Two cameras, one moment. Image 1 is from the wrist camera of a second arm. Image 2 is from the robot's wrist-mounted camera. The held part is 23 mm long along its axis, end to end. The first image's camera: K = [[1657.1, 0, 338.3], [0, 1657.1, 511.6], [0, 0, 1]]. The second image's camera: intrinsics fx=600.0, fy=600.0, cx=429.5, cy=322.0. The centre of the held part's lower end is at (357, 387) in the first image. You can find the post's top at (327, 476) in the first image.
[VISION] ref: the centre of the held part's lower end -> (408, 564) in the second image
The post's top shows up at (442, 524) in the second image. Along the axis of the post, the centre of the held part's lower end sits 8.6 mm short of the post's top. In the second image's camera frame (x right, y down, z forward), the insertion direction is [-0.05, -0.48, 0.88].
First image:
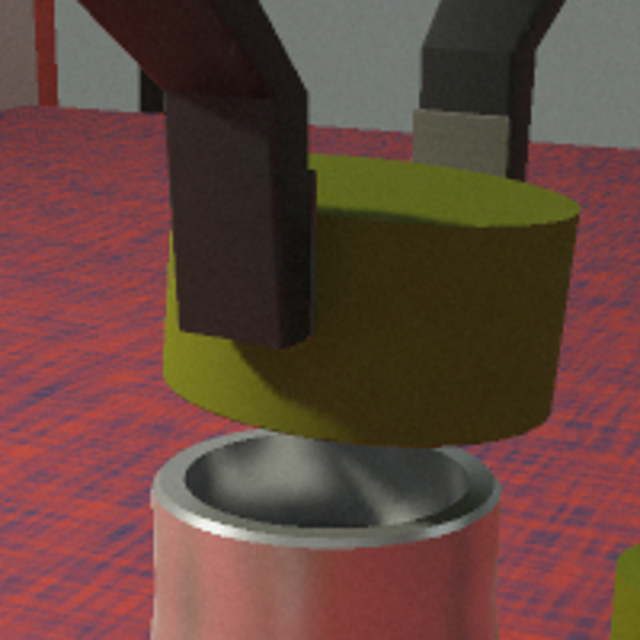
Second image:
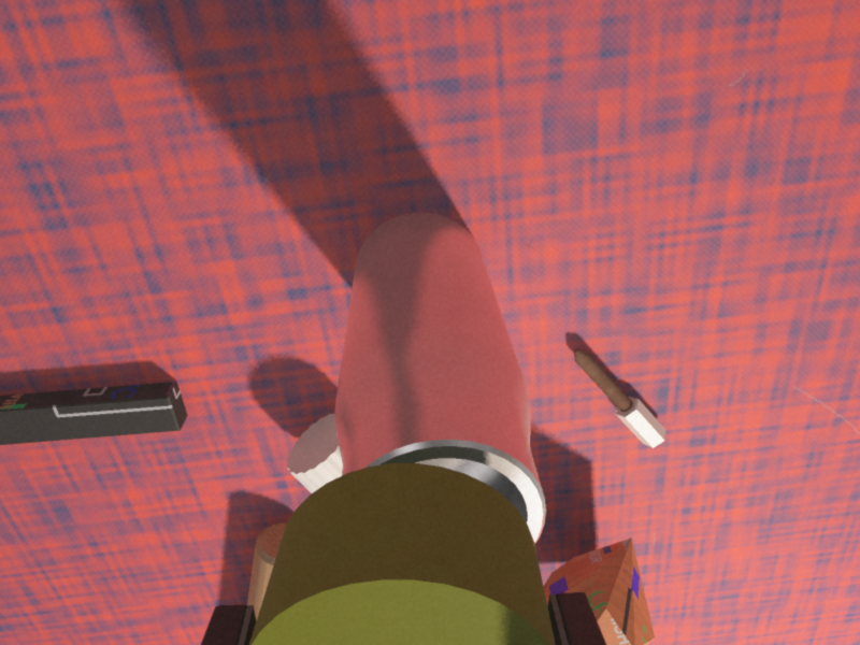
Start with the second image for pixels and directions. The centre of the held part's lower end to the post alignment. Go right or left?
right
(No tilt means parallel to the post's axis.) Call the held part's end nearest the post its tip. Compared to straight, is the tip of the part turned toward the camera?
No
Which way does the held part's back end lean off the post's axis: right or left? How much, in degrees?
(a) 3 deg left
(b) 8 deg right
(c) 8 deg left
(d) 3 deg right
a
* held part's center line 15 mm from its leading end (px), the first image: (370, 255)
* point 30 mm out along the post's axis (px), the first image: (330, 205)
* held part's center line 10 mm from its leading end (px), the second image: (405, 615)
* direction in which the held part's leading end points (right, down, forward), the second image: [0.01, -0.43, 0.90]
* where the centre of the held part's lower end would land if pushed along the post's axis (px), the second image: (407, 525)
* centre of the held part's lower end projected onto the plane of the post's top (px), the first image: (356, 460)
